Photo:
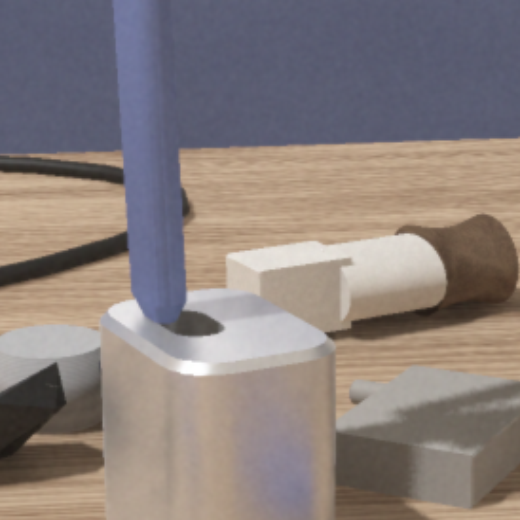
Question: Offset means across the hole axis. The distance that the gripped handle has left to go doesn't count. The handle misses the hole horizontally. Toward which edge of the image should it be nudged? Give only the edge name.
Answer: right
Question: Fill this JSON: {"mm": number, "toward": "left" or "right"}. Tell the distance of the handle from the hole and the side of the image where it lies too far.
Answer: {"mm": 5, "toward": "left"}
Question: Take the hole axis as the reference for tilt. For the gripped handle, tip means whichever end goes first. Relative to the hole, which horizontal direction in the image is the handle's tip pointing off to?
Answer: Right
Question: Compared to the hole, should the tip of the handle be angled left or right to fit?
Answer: Left.
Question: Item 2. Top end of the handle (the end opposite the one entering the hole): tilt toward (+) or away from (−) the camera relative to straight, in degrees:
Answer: 3°
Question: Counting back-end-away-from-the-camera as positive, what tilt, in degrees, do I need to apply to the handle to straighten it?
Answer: 3 degrees
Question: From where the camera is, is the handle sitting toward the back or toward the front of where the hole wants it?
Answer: back
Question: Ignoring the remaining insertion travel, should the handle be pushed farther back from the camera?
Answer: No.
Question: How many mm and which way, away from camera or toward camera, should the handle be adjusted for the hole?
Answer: 3 mm toward the camera.
